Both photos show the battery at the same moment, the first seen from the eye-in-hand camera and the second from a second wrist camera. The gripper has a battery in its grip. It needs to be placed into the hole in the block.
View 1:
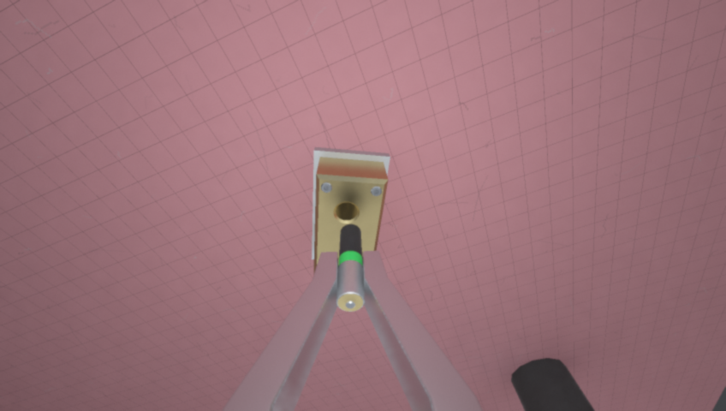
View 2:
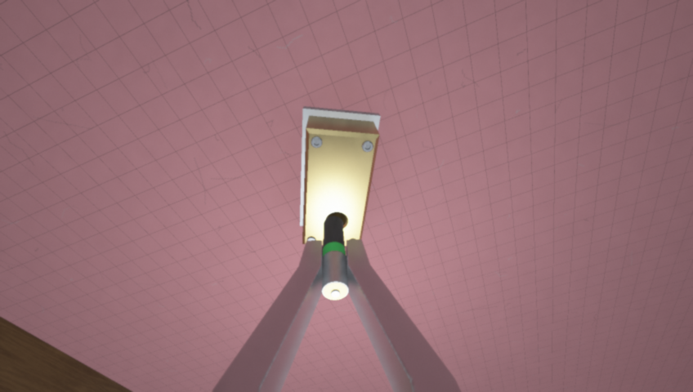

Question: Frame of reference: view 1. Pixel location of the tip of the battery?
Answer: [350, 232]
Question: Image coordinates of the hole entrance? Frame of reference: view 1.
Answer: [346, 212]
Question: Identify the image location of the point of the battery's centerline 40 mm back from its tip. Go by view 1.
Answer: [350, 294]
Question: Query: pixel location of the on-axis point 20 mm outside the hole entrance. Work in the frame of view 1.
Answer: [346, 236]
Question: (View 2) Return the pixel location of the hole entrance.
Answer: [336, 221]
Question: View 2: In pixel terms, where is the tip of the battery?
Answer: [333, 223]
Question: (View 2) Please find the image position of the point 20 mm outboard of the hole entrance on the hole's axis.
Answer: [337, 244]
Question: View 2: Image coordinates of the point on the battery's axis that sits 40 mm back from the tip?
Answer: [335, 283]
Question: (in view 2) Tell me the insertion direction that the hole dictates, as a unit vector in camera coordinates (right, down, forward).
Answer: [-0.05, -0.52, 0.85]
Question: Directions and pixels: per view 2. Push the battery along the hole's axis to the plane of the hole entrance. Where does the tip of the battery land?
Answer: [333, 213]
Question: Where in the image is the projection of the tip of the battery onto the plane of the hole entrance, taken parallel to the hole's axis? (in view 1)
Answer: [350, 221]
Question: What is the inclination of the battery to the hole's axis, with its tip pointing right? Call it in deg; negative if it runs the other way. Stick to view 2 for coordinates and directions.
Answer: -1
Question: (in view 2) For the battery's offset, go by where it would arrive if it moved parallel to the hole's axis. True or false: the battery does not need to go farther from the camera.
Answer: False
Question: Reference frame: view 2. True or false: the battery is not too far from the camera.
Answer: True
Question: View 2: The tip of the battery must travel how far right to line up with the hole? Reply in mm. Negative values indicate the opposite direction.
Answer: 2.0
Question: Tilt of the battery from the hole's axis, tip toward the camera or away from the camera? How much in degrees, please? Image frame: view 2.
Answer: 0°
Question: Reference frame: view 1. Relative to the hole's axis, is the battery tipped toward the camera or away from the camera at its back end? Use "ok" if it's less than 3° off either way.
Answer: ok
